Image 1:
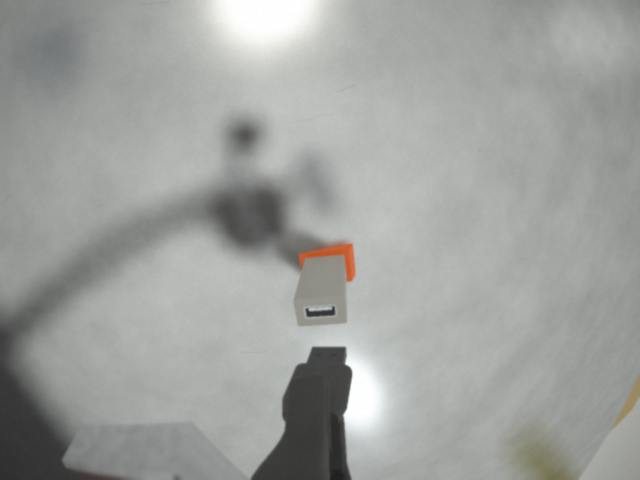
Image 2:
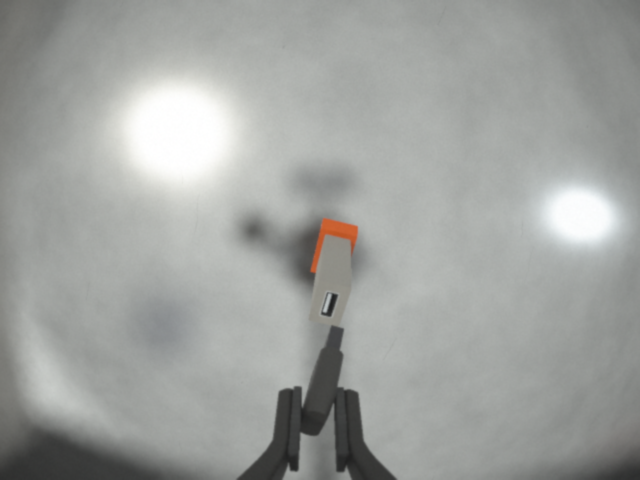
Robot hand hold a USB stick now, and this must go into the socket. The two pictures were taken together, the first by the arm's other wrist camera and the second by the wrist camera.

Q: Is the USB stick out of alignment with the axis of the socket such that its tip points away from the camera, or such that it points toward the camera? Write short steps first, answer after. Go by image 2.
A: Tip at (333, 337)
30 mm back along its center line: (315, 412)
If it were straight, that would be at (328, 409)
The difference has a component of 4.6 px away from the camera
At about 2.0 px/mm, that's 4.6 / 2.0 = 2.3 mm
Its rear end leans asin(2.3 / 30) = 4° that way, so its tip points toward the camera
Answer: toward
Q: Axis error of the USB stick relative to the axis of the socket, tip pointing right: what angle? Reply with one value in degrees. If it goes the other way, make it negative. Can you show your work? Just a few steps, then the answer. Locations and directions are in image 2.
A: Tip at (333, 337)
30 mm back along its center line: (315, 412)
If it were straight, that would be at (328, 409)
The difference has a component of 13.0 px left
At about 3.65 px/mm, that's 13.0 / 3.65 = 3.6 mm
Its rear end leans asin(3.6 / 30) = 7° that way, so its tip points right
Answer: +7
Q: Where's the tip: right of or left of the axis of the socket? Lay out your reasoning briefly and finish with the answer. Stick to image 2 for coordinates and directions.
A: Tip at (333, 337), socket at (329, 304)
Gap along the axis ≈ 24.4 mm
Pushed straight in, it lands at (336, 296)
Its miss has a component of 6.3 px right
Scale that way ≈ 2.49 px/mm
Offset = 6.3 / 2.49 = 2.5 mm
Answer: right
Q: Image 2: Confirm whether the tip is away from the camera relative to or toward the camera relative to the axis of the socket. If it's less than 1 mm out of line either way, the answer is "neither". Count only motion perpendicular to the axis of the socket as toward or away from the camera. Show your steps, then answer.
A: Image 2: tip at (333, 337), socket at (329, 304)
Image 1: tip at (329, 351), socket at (320, 311)
Let g be the gap along the axis, d the offset away from image 2's camera, and s the offset to the right in image 2
s ≈ 2.5 mm
In image 2 it looks 11.2 mm out along the axis: 0.6 g + 0.8 d - 0.01 s = 11.2
In image 1 it looks 4.9 mm across the axis (right is positive): -0.92 d + 0.4 s = 4.9
Solving: g = 24.4 mm, d = -4.2 mm
Answer: toward
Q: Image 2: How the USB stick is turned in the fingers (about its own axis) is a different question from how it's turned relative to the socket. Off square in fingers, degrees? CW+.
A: +11°
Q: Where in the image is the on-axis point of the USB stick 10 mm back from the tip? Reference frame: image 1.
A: (324, 368)
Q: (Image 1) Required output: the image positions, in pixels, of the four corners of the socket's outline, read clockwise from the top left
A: (304, 307), (334, 305), (335, 315), (306, 317)
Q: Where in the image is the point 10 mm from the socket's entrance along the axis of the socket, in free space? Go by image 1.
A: (318, 325)
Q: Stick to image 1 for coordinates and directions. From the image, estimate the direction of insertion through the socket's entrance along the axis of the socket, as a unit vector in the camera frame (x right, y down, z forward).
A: [0.08, -0.34, 0.94]
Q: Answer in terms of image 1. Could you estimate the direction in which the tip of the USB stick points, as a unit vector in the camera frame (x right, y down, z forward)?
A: [0.19, -0.25, 0.95]
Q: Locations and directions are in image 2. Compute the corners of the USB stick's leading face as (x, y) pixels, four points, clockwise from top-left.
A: (331, 324), (344, 328), (335, 350), (323, 346)
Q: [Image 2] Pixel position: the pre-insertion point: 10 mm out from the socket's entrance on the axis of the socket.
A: (327, 320)
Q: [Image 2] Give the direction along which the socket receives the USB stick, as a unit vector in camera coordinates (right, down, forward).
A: [0.09, -0.43, 0.90]
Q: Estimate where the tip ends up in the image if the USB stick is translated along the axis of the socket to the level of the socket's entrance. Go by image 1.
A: (332, 314)
